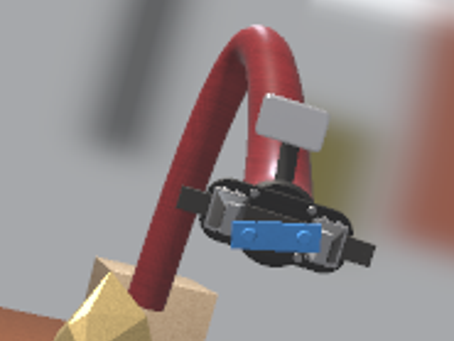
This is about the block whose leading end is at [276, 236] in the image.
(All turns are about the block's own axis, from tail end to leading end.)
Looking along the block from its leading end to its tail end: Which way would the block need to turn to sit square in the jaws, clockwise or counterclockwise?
Clockwise
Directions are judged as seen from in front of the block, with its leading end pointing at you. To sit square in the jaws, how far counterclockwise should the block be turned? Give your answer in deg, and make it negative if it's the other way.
-14
